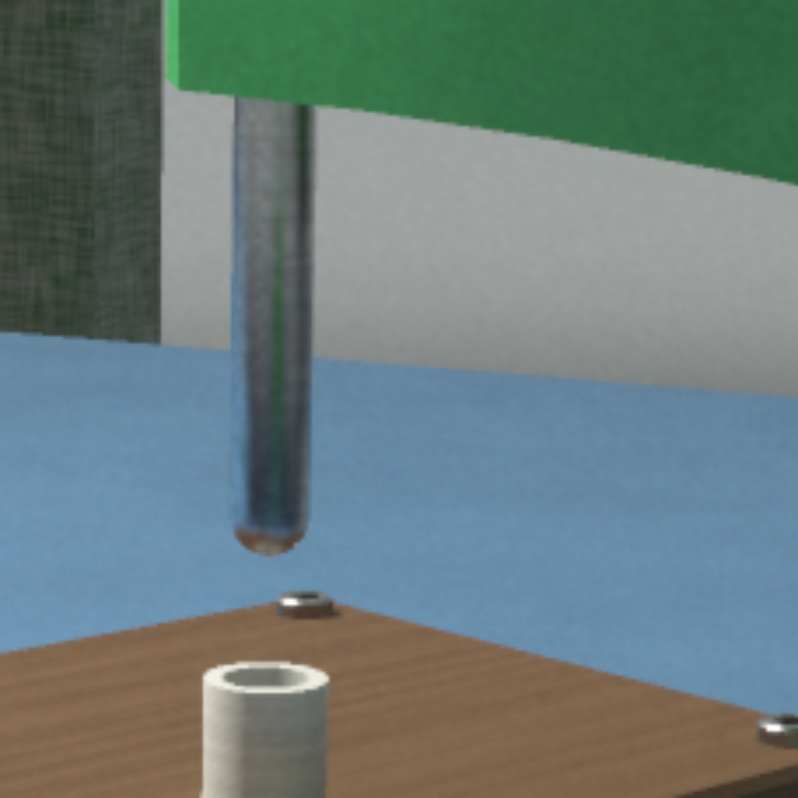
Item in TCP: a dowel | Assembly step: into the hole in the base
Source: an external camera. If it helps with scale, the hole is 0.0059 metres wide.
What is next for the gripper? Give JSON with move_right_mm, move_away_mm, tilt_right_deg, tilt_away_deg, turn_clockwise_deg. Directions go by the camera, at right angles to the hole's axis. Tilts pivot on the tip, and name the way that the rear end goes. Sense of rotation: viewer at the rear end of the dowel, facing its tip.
{"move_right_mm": -0.1, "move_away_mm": 0.0, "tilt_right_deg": 0, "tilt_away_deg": 0, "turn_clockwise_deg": 0}
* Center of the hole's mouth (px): (265, 677)
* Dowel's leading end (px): (268, 554)
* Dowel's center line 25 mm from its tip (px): (274, 170)
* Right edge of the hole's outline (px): (310, 678)
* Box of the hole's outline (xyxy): [221, 666, 309, 688]
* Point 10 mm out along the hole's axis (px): (267, 529)
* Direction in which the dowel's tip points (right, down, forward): [-0.01, 0.96, 0.26]
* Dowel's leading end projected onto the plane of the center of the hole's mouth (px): (267, 677)
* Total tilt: 0 degrees
